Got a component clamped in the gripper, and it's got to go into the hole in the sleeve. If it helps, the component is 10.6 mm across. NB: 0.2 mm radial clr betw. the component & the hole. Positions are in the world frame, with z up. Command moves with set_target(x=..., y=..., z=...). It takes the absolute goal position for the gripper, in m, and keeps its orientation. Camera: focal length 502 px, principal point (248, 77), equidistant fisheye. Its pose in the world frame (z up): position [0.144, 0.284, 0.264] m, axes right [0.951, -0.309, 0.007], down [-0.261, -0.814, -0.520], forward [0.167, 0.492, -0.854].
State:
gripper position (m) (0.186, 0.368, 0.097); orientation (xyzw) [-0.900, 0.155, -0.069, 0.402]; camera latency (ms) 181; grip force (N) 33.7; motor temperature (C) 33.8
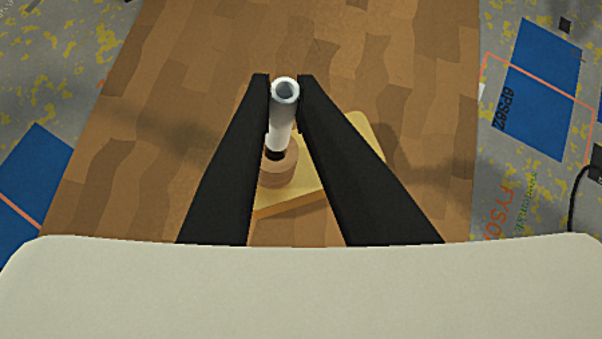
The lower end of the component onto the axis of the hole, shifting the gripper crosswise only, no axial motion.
set_target(x=0.187, y=0.369, z=0.097)
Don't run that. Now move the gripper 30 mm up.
set_target(x=0.186, y=0.368, z=0.127)
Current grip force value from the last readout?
33.7 N
